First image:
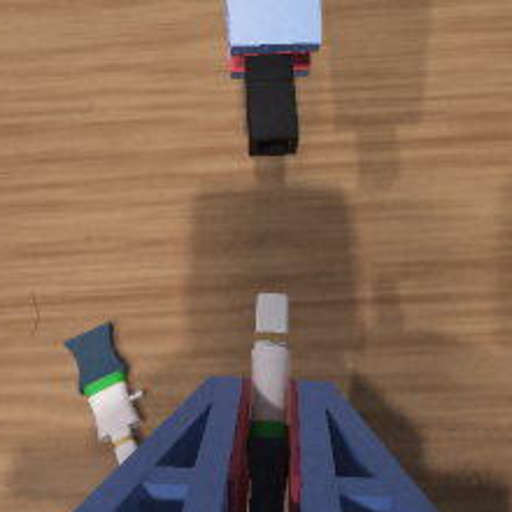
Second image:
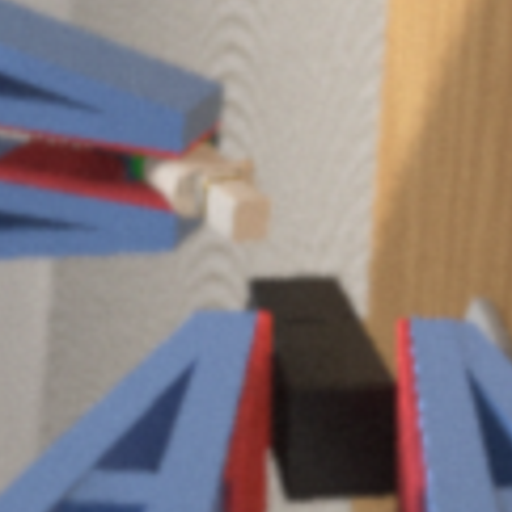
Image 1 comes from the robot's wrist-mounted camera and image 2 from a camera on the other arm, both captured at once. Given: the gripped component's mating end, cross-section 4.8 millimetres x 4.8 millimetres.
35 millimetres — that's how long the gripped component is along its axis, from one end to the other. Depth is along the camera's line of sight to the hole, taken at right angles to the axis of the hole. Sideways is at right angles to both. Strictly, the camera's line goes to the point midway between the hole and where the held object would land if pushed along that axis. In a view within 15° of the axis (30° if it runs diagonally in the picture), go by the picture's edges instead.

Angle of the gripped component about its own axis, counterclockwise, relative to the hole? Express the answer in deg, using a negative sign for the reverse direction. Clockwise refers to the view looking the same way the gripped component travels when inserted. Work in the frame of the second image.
2

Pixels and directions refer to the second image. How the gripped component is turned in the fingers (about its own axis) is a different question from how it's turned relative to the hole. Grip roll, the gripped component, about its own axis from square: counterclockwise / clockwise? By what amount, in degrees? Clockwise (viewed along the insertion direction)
0°

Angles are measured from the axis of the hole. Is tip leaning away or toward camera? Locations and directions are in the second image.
away

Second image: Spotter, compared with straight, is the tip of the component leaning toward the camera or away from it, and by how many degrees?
Away from the camera, 13°

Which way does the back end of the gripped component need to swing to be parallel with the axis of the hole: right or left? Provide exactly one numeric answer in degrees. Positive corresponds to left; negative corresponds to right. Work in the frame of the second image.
-16

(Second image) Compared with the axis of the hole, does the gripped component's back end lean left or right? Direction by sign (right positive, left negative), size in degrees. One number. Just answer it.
-16

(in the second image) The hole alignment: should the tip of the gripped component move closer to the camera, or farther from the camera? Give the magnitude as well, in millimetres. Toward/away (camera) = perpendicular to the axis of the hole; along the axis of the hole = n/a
2 mm farther

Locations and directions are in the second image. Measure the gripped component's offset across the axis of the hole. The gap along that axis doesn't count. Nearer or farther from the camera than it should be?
nearer
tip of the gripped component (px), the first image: (272, 301)
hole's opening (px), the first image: (273, 147)
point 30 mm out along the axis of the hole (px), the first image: (285, 327)
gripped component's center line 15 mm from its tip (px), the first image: (270, 398)
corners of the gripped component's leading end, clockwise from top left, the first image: (256, 292), (288, 293), (288, 309), (257, 308)
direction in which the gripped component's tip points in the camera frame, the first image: [0.07, -0.70, 0.71]
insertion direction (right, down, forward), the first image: [-0.04, -0.90, 0.44]
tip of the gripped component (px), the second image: (251, 221)
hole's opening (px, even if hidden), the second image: (292, 322)
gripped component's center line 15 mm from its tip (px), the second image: (196, 177)
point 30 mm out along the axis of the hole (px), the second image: (253, 226)
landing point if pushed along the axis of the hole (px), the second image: (284, 303)
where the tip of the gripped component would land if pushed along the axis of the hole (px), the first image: (263, 145)
